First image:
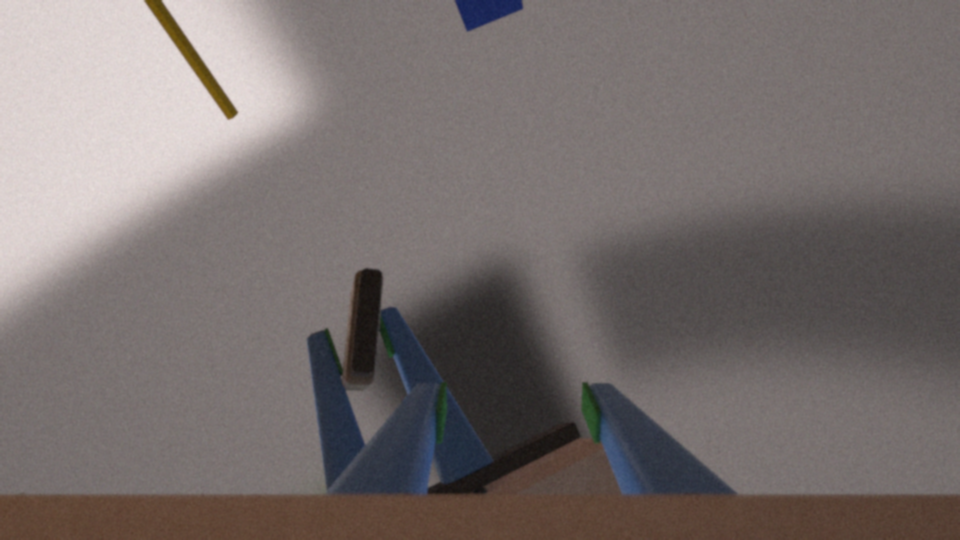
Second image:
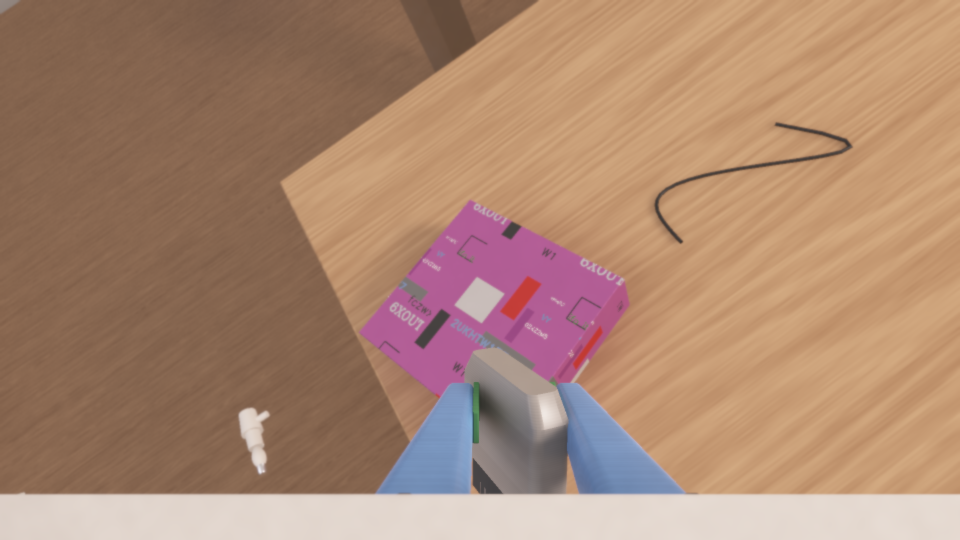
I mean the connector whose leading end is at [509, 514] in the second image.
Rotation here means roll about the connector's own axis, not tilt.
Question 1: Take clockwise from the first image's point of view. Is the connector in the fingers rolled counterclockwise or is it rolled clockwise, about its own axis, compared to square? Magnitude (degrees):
Clockwise, 24.9°

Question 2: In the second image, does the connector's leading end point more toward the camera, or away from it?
Away

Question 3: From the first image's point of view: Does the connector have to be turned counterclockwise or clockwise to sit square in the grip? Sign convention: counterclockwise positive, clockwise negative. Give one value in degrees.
24.9
